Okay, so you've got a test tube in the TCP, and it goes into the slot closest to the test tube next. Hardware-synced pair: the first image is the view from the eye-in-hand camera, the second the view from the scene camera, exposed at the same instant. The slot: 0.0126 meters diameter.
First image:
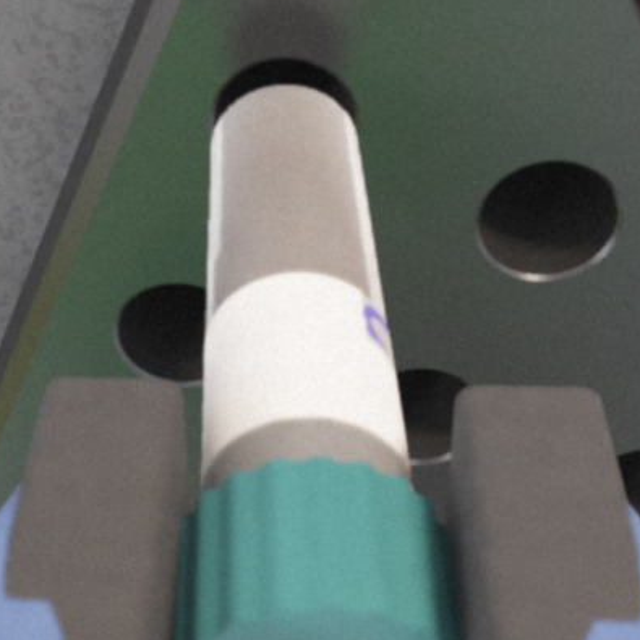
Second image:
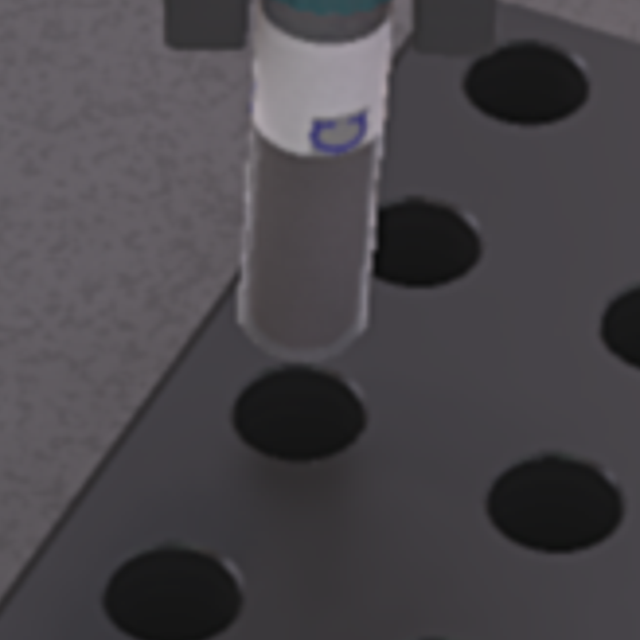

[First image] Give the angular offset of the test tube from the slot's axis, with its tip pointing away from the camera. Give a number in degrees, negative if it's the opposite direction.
0
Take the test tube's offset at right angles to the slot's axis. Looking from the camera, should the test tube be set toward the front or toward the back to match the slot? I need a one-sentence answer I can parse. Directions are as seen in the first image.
It should be set toward the back.
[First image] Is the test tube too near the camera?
Yes
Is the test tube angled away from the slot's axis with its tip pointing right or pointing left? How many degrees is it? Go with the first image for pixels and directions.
Left, 2°
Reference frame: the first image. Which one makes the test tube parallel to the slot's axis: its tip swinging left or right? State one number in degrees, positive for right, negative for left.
+2
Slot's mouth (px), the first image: [284, 124]
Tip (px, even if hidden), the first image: [283, 143]
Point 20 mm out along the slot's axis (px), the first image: [282, 252]
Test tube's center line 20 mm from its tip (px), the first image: [293, 288]
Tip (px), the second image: [301, 322]
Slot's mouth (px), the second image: [298, 412]
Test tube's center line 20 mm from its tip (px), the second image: [313, 164]
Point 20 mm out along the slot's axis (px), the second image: [301, 256]
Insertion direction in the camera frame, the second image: [0.00, 0.74, 0.67]
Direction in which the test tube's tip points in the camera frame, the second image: [-0.04, 0.74, 0.67]
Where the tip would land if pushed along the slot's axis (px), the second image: [300, 389]
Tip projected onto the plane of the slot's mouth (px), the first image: [284, 93]
